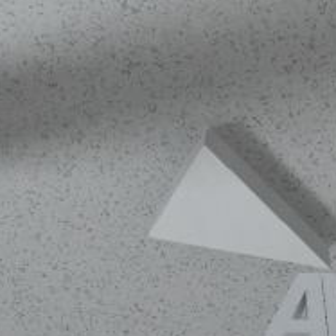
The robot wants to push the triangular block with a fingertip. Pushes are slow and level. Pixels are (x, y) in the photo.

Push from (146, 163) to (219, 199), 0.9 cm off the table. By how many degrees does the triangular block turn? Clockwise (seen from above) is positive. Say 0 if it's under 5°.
0
